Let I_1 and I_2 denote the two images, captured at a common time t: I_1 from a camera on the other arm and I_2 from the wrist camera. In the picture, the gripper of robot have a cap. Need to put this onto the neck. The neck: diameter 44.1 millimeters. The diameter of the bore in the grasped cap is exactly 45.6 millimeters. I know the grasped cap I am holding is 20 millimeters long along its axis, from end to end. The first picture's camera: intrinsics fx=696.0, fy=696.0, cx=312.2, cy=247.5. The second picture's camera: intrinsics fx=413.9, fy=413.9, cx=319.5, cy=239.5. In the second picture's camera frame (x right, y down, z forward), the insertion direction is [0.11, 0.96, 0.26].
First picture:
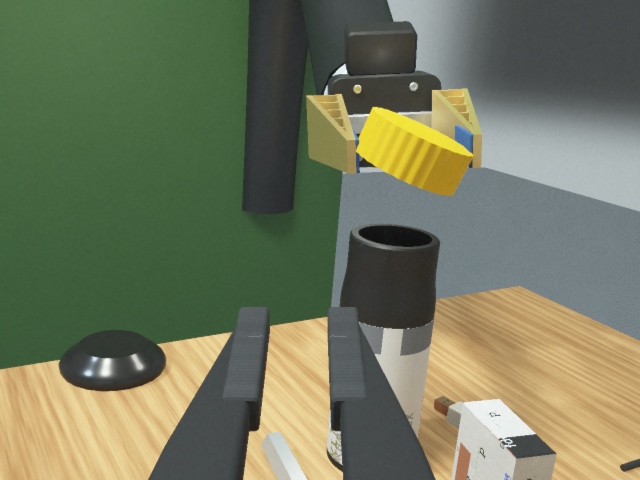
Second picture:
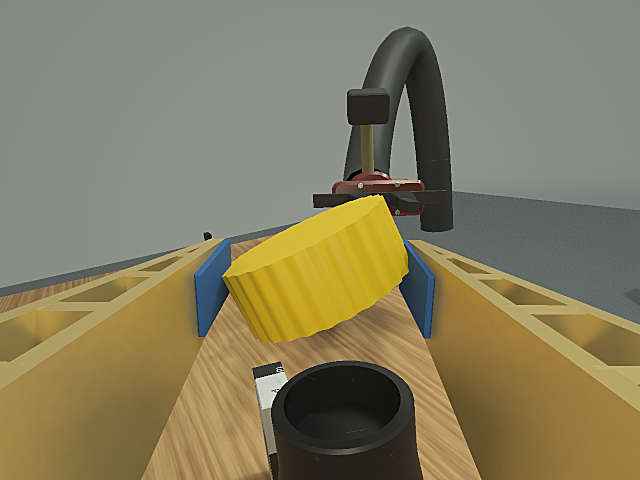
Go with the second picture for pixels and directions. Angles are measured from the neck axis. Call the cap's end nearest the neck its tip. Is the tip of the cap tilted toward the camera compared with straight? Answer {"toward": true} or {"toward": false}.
{"toward": true}
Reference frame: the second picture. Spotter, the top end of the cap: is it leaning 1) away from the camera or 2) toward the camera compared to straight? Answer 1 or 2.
1
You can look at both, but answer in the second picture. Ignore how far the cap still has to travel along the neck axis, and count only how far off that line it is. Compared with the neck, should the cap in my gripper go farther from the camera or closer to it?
It should go closer to the camera.
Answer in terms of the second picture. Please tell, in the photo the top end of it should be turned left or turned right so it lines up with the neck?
right
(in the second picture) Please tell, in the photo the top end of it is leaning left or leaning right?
left
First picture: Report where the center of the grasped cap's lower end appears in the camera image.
(404, 169)
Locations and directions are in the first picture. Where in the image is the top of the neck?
(395, 235)
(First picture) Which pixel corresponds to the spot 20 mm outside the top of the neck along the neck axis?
(399, 195)
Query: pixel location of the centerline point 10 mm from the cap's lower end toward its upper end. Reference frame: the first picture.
(413, 150)
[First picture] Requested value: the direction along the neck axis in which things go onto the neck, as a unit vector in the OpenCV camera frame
[-0.07, 0.95, 0.30]
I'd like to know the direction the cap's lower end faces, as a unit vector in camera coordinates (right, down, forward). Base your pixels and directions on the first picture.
[-0.40, 0.86, 0.33]
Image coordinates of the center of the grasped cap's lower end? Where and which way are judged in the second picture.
(330, 292)
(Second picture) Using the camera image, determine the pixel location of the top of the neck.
(341, 398)
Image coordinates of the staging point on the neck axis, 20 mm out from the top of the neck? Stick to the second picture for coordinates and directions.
(335, 340)
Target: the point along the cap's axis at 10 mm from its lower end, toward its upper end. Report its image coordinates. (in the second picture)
(316, 263)
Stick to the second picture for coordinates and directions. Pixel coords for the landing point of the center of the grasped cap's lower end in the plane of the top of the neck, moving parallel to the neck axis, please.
(340, 389)
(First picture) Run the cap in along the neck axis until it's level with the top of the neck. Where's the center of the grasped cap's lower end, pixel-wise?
(396, 238)
